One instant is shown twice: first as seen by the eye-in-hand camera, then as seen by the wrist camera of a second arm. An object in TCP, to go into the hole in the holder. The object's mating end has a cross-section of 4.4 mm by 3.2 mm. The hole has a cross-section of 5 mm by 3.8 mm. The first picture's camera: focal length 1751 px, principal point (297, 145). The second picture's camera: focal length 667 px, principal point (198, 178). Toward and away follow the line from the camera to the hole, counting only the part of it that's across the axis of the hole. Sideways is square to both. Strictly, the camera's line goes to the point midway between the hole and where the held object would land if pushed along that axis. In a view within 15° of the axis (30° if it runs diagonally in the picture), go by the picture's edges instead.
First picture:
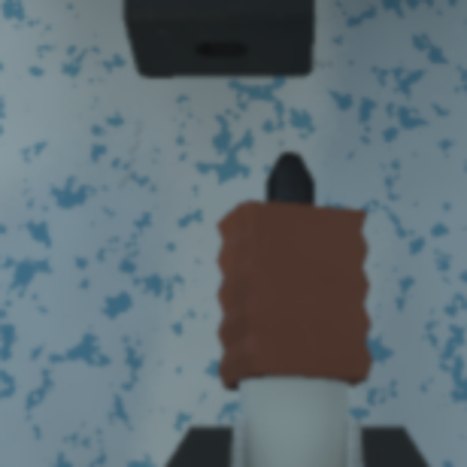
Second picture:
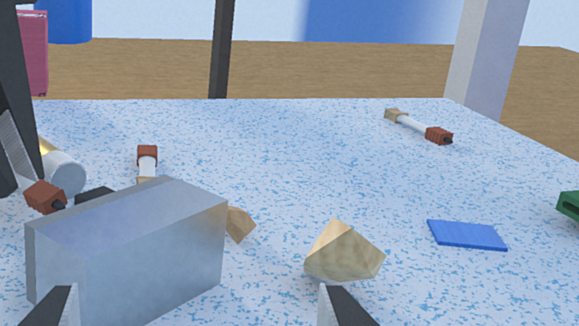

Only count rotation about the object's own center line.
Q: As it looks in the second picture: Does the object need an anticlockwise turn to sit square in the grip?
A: no

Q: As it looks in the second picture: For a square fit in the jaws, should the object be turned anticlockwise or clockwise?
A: clockwise

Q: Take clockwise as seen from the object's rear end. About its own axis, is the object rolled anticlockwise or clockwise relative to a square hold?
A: clockwise
